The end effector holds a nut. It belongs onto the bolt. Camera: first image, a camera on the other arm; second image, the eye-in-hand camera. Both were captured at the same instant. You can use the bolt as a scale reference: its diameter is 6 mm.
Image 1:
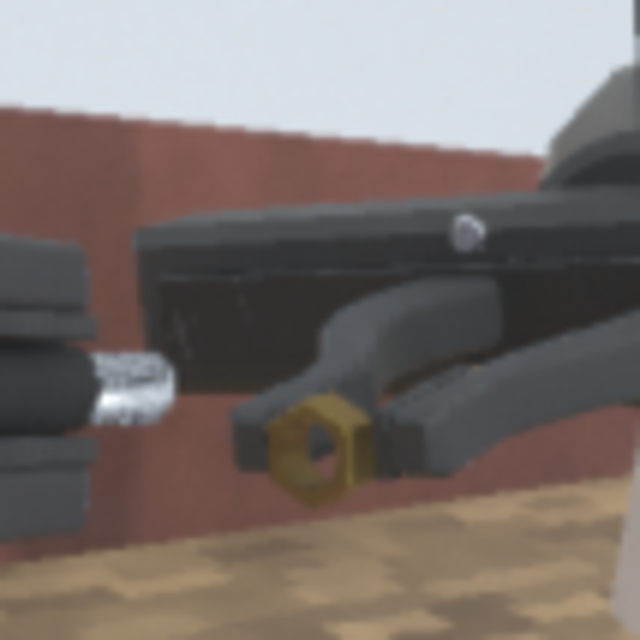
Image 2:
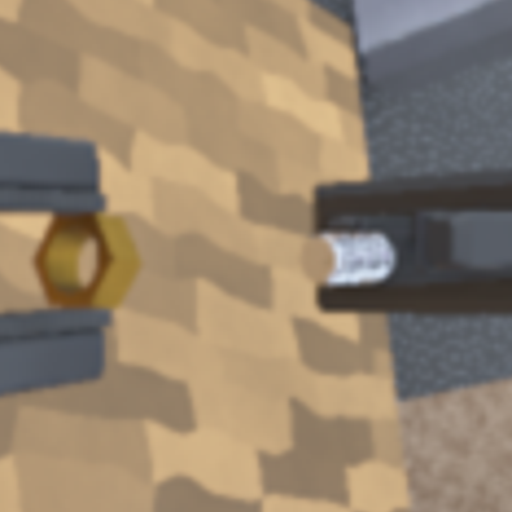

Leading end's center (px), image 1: (307, 454)
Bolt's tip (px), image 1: (145, 388)
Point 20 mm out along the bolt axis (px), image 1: (259, 388)
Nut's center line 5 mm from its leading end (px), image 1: (335, 447)
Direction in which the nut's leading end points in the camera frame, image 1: [-0.64, 0.11, -0.76]
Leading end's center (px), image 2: (102, 264)
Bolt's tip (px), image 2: (318, 259)
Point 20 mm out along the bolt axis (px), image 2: (207, 263)
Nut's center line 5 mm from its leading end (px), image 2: (72, 259)
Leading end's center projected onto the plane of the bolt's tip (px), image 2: (275, 258)
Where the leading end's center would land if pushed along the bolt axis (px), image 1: (147, 466)
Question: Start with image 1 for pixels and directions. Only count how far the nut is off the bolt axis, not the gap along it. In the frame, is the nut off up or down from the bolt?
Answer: down
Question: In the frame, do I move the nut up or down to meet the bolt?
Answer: up
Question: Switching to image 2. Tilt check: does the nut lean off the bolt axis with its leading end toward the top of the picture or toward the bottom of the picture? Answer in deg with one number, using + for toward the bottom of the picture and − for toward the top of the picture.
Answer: 7
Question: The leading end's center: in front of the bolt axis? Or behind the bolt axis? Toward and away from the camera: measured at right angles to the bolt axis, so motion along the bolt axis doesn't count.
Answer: Behind
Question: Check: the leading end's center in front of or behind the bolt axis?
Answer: Behind
